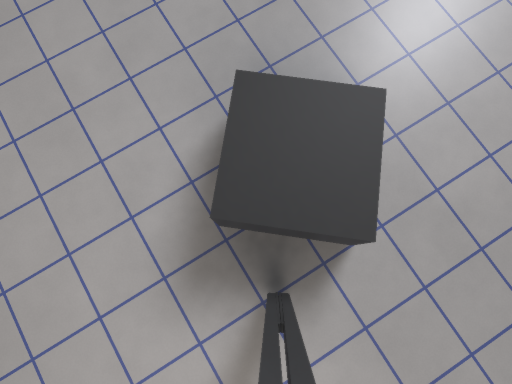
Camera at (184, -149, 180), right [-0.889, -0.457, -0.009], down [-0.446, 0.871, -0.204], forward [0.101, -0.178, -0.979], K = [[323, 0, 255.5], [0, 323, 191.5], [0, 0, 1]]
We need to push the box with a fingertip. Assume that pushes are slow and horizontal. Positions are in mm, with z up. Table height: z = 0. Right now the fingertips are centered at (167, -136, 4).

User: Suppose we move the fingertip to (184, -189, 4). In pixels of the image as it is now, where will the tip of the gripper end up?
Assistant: (292, 194)

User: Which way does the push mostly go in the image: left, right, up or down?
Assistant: up

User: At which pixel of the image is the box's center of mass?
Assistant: (297, 162)

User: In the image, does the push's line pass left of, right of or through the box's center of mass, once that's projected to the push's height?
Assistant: Through it

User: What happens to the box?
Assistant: It slides along with almost no turn.

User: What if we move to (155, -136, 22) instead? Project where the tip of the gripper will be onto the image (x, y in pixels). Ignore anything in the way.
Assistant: (303, 313)

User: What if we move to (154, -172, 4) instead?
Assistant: (328, 246)

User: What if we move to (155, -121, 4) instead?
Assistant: (285, 336)
